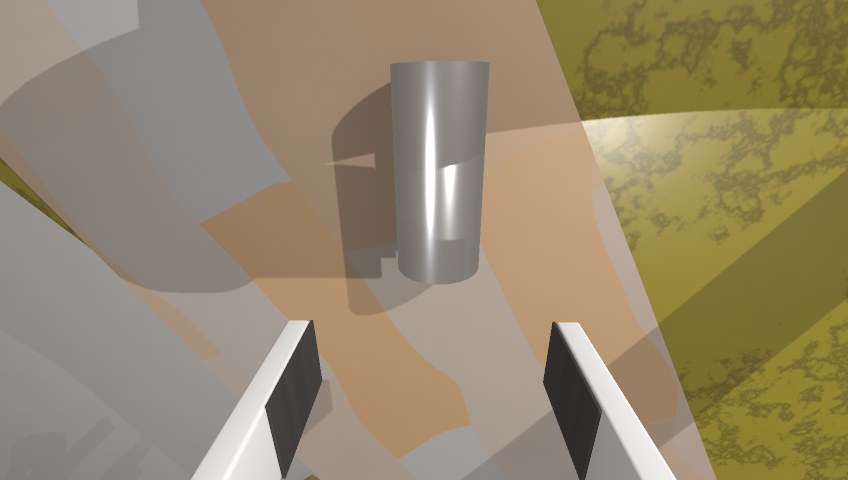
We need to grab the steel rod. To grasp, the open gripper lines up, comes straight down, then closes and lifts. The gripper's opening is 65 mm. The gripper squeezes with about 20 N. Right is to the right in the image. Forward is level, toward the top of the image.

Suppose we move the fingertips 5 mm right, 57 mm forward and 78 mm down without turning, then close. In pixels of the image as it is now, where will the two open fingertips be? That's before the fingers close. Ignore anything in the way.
(368, 120) and (522, 119)

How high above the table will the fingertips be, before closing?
10 mm

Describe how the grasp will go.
It's held firmly, and lifts cleanly.

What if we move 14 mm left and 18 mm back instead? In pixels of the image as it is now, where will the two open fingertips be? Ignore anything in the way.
(280, 398) and (493, 401)

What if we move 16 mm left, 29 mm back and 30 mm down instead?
(307, 358) and (472, 359)

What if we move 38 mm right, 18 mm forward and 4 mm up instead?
(454, 308) and (715, 309)

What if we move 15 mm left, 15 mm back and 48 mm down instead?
(319, 302) and (472, 302)
